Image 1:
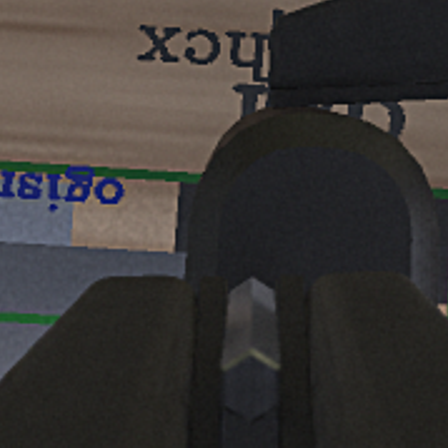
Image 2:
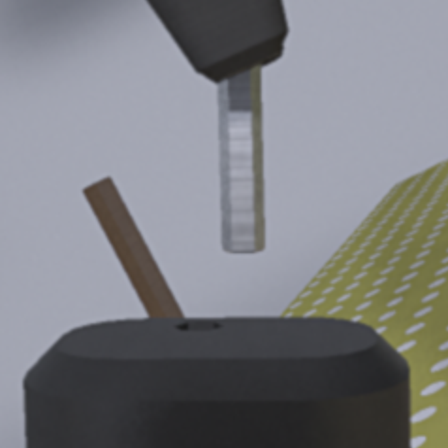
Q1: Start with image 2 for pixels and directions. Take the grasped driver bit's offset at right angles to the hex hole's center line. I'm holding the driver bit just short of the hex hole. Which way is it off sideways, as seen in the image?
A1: Right.
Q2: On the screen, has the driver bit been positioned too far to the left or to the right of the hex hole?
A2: It has been positioned too far to the right.
